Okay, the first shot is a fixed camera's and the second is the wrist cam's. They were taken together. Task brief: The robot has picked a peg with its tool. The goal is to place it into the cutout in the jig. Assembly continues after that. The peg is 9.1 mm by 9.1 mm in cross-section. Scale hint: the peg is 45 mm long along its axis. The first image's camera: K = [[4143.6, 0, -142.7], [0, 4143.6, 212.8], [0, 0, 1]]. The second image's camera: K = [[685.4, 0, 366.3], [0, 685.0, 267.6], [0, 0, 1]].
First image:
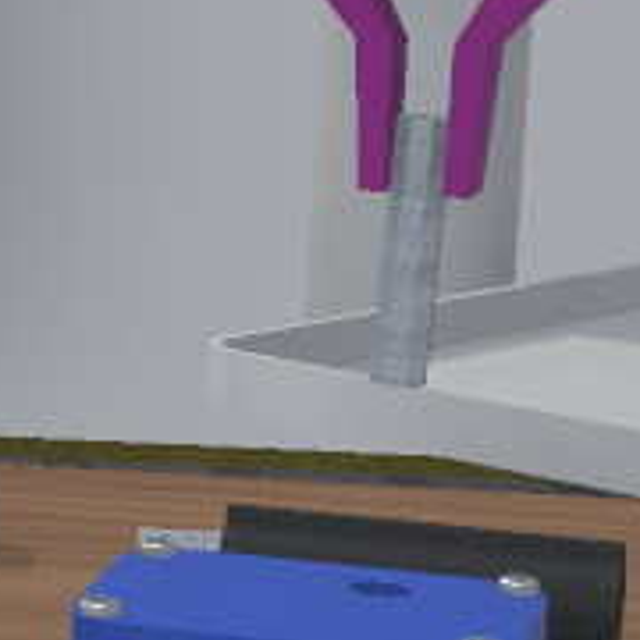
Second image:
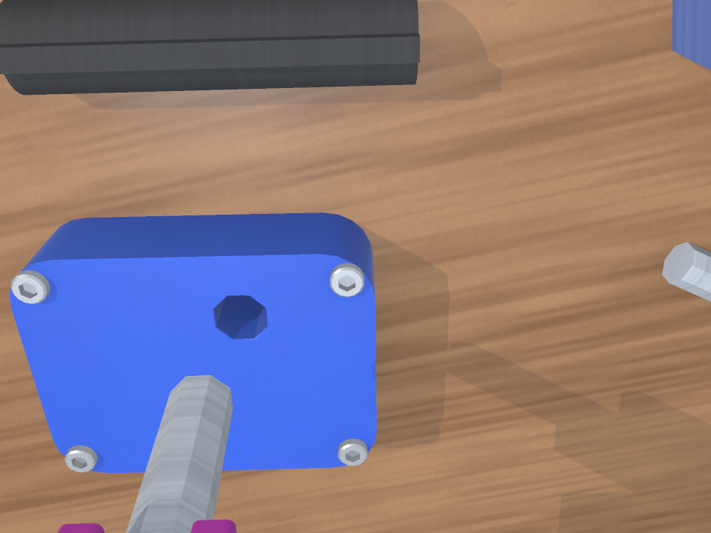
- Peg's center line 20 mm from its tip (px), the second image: [178, 497]
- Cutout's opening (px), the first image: [380, 588]
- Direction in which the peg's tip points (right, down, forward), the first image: [-0.09, 0.99, 0.13]
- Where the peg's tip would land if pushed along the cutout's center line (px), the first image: [385, 579]
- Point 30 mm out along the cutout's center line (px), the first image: [391, 412]
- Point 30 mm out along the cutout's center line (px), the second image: [214, 418]
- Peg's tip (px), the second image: [202, 399]
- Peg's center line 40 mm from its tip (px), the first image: [423, 146]
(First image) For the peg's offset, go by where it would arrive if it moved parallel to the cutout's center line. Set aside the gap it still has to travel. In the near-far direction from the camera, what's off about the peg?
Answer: It's too far from the camera.
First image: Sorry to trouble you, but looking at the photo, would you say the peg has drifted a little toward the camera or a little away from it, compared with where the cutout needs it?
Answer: away
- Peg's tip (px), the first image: [397, 382]
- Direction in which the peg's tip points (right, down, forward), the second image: [-0.06, -0.46, 0.89]
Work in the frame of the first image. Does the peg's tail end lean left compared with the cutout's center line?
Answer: No
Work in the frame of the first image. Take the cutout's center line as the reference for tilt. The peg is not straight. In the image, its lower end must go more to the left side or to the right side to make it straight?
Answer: right
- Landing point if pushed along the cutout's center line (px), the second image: [234, 288]
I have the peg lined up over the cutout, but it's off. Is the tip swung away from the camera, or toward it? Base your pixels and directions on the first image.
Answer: Toward the camera.
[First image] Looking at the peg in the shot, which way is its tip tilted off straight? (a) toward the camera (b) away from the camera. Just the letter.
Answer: a
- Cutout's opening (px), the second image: [240, 318]
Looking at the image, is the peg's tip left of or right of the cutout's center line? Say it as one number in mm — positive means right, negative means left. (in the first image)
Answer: 0.6
